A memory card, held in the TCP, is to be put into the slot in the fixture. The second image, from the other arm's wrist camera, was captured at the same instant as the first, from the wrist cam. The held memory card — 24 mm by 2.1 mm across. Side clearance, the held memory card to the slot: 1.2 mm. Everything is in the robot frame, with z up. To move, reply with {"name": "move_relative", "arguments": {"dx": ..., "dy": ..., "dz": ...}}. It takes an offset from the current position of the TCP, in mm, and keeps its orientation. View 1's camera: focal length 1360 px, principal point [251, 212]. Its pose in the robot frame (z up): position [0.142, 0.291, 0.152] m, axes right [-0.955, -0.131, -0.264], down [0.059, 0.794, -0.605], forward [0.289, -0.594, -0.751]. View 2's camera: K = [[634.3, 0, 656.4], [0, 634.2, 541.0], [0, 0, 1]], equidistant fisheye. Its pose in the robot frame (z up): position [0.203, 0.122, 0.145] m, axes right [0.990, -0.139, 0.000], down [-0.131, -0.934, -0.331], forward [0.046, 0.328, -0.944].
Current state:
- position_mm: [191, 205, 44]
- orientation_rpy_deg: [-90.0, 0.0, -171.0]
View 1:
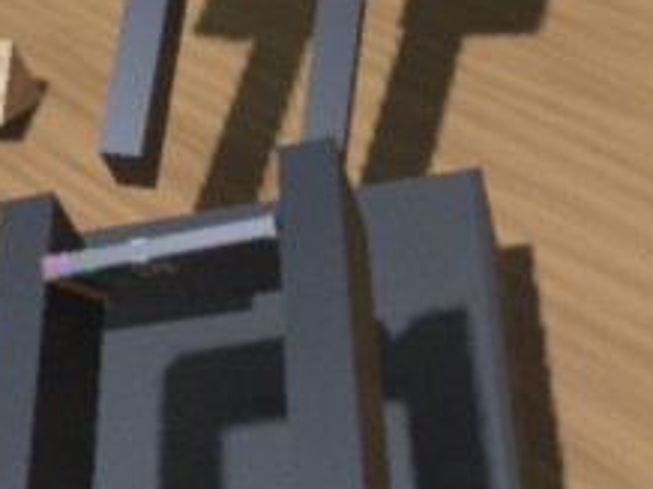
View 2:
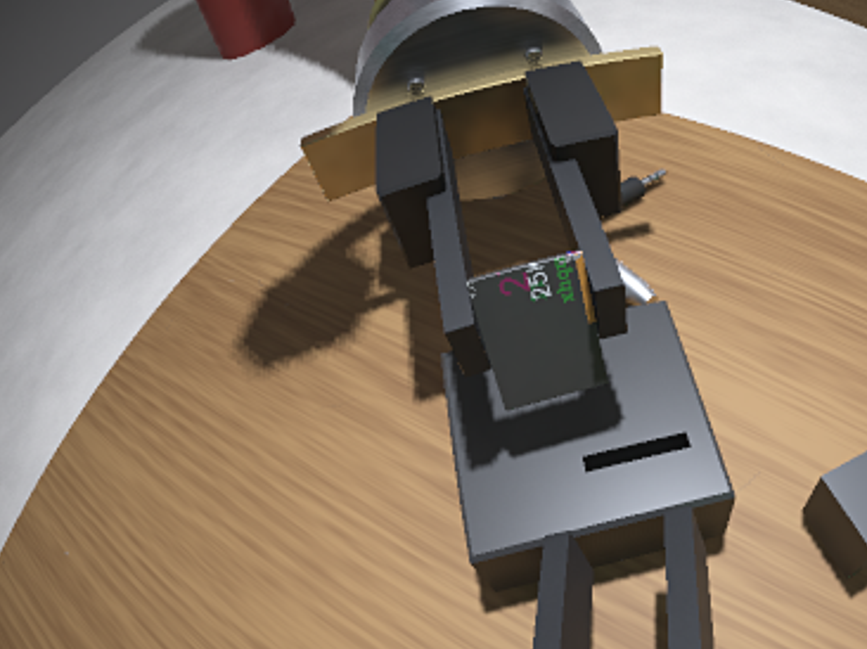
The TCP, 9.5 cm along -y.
{"name": "move_relative", "arguments": {"dx": 0, "dy": -95, "dz": 0}}
